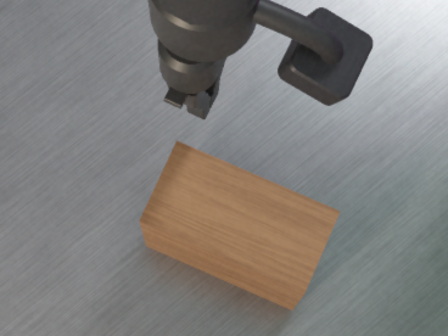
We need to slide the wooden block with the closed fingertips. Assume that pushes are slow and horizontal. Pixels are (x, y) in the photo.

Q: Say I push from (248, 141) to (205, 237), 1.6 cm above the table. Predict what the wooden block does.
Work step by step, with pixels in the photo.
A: In the photo, it goes mostly down.
The center of mass is at (237, 229). Projected to the push's height, it's at (235, 238).
The push's line passes left of the center of mass.
Pushing down, left of the center of mass, turns it counterclockwise.
Answer: It slides, and turns counterclockwise by about 45° (seen from above).
